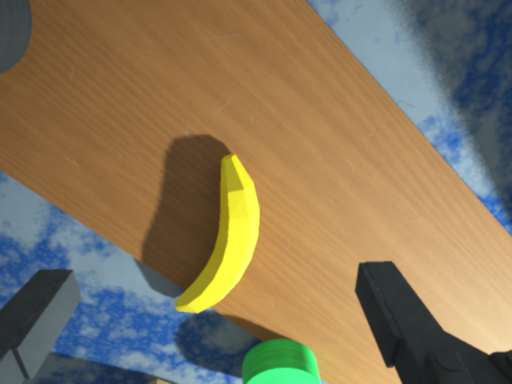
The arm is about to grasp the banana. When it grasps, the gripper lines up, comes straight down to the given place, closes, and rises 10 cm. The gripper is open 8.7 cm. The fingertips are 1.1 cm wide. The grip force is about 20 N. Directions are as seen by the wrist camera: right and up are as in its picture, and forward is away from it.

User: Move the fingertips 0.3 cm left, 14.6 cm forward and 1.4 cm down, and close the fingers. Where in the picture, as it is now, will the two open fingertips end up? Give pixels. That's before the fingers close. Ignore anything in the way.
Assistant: (177, 250) and (295, 247)

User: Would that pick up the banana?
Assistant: Yes.

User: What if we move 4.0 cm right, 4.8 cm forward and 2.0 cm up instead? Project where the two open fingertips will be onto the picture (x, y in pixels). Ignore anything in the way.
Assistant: (222, 211) and (413, 207)

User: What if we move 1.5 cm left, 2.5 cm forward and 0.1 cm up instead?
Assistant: (73, 262) and (299, 257)
